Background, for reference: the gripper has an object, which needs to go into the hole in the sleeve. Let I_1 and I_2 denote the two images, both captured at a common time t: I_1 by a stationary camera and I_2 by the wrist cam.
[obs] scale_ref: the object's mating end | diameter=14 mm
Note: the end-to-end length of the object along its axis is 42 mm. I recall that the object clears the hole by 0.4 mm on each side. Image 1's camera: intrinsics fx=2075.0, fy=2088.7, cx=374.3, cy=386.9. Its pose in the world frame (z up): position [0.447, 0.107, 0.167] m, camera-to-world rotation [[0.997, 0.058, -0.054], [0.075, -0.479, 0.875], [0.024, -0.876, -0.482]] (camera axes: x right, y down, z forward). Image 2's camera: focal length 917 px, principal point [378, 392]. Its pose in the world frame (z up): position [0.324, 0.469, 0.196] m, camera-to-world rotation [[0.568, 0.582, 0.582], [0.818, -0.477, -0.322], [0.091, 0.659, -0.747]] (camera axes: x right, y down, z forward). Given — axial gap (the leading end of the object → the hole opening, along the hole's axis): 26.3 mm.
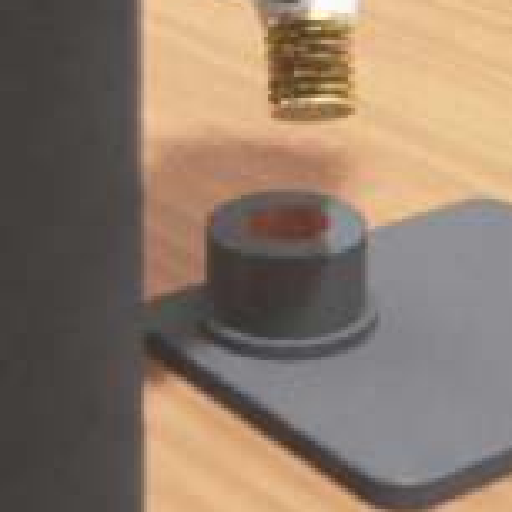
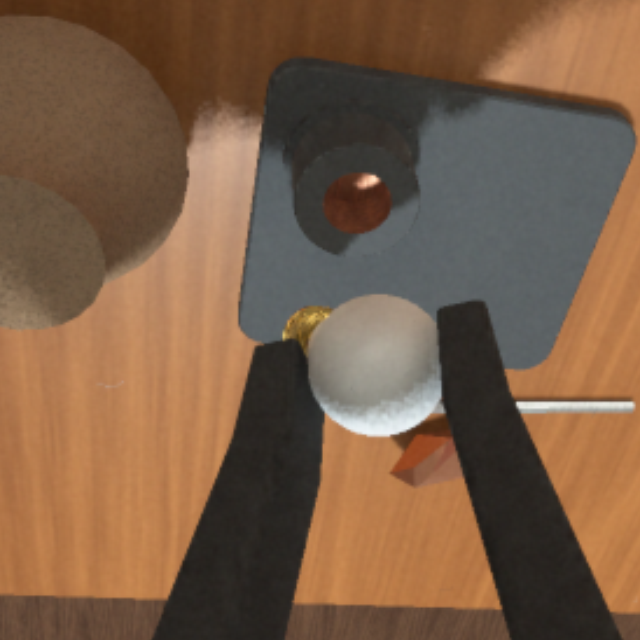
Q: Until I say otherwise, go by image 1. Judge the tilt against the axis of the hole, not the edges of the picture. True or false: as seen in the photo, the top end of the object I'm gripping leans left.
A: True
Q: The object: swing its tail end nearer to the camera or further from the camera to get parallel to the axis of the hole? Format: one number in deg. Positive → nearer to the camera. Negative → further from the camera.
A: 34
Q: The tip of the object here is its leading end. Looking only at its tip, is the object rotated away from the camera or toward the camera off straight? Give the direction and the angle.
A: Toward the camera, 34°
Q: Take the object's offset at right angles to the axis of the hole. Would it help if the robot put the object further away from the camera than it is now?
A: Yes
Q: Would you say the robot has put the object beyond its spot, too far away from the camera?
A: No
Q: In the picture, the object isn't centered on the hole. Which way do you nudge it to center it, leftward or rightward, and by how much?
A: Leftward, 4.0 mm
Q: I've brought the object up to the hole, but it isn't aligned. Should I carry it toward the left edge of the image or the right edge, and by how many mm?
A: The left edge, 4.0 mm
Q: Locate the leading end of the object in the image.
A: [313, 113]
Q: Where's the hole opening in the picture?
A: [287, 222]
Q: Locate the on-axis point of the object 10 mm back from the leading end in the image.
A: [308, 49]
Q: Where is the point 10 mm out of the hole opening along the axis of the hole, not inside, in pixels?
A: [287, 166]
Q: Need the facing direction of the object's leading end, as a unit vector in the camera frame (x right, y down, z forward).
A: [0.07, 0.99, -0.09]
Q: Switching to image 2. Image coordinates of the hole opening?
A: [357, 204]
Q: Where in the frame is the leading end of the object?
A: [312, 338]
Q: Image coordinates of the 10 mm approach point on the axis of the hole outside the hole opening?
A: [361, 228]
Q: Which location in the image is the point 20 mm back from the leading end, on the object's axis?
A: [355, 355]
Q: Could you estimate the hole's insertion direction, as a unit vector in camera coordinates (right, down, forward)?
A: [-0.09, -0.66, 0.75]
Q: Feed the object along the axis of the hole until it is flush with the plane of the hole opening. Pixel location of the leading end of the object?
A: [308, 265]
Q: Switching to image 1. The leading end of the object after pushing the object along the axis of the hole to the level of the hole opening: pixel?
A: [311, 270]
